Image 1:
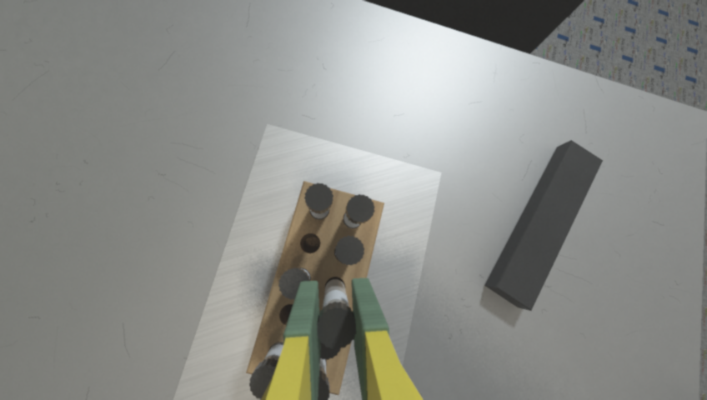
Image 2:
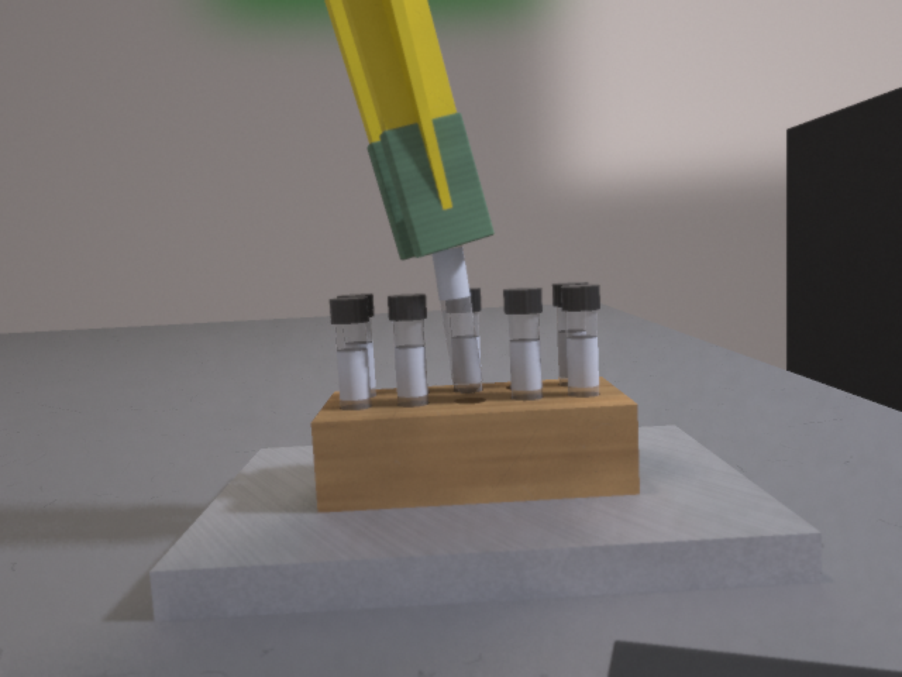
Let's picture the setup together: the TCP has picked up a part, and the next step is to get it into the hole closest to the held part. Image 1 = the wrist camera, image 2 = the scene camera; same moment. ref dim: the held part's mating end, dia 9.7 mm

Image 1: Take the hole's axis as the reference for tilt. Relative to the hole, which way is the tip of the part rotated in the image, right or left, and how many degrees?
Right, 2 degrees
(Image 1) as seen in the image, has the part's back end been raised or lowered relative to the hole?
it's been lowered.
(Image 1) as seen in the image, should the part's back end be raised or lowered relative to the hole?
it should be raised.
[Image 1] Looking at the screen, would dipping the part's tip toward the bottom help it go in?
Yes
